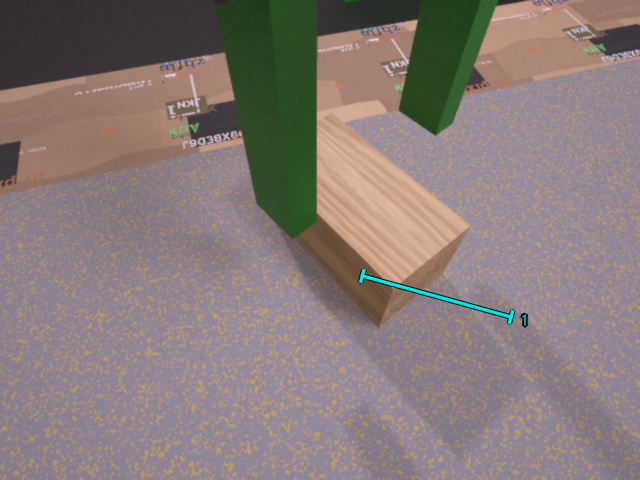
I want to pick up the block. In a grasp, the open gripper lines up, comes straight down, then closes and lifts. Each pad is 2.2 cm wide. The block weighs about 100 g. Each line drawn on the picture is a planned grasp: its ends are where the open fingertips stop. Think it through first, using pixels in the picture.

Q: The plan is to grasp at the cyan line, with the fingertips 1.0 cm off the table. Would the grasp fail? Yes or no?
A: Open fingertips: [362, 275] and [511, 316]
Way in: a finger hits the block at [349, 212].
Answer: Yes
